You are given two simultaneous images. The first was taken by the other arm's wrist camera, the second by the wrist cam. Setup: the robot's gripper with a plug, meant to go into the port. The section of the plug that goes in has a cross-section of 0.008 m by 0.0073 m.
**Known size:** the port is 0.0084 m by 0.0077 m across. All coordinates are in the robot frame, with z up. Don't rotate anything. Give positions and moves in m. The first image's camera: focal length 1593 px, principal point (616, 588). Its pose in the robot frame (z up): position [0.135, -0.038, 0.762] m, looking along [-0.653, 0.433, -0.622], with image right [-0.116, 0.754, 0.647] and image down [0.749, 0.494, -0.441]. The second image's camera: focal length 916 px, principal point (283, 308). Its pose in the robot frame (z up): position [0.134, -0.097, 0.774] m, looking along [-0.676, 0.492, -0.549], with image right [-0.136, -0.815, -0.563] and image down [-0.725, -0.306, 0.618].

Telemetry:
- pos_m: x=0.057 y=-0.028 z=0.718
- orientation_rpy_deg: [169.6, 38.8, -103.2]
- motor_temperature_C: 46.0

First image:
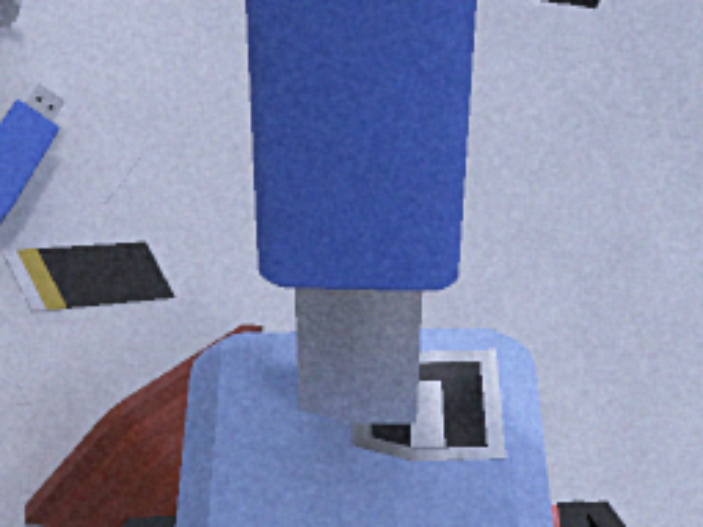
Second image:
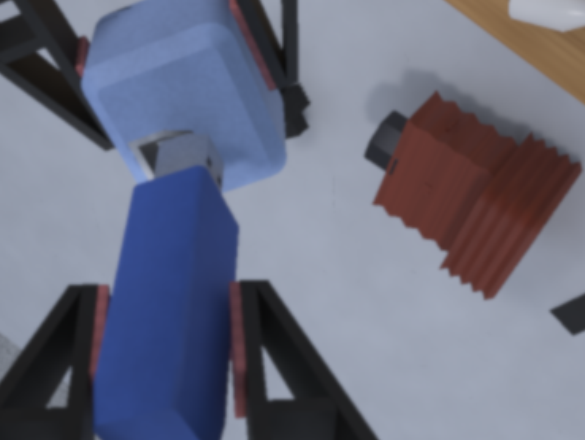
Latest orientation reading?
[169.6, 38.8, -103.2]
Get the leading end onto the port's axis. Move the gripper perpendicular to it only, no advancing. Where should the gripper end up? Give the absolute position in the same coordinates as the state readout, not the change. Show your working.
Now at x=0.057 y=-0.028 z=0.718
Move by x=-0.002 y=0.003 z=0.002
x: 0.057 - 0.002 = 0.055
y: -0.028 + 0.003 = -0.025
z: 0.718 + 0.002 = 0.720
Final answer: x=0.055 y=-0.025 z=0.720
